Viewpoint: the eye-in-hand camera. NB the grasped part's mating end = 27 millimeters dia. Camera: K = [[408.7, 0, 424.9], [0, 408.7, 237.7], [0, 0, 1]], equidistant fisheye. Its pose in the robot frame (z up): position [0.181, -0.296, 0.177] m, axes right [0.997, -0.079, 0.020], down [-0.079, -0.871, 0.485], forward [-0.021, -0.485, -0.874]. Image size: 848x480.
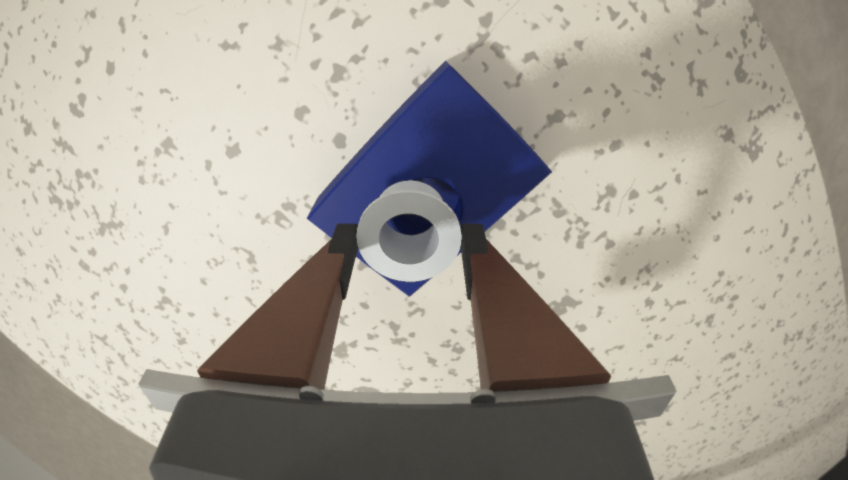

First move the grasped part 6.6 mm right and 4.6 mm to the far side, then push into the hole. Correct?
No. Tilt the grasped part's back end 3° to the near side, pivoting on its leading end. Then make that move, and guide it straight in.
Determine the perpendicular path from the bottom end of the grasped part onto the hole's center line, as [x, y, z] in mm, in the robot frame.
[6.2, -5.1, 0.0]
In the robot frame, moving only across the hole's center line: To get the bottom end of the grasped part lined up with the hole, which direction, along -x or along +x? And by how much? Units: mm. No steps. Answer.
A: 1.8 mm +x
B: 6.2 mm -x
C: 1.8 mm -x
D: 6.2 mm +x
D
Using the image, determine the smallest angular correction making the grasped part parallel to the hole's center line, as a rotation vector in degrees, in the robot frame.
[-3, 1, 0]
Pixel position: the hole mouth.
[427, 212]
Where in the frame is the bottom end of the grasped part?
[410, 212]
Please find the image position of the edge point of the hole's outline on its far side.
[427, 243]
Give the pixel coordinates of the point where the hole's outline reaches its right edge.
[463, 212]
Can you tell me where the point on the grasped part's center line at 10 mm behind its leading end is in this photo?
[409, 225]
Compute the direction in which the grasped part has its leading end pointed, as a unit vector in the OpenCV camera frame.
[0.00, -0.53, 0.85]
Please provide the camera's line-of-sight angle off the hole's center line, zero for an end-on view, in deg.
25
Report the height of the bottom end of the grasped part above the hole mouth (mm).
9.4
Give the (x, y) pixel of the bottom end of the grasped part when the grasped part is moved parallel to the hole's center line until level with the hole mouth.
[410, 202]
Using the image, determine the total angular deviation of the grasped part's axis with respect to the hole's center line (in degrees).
3
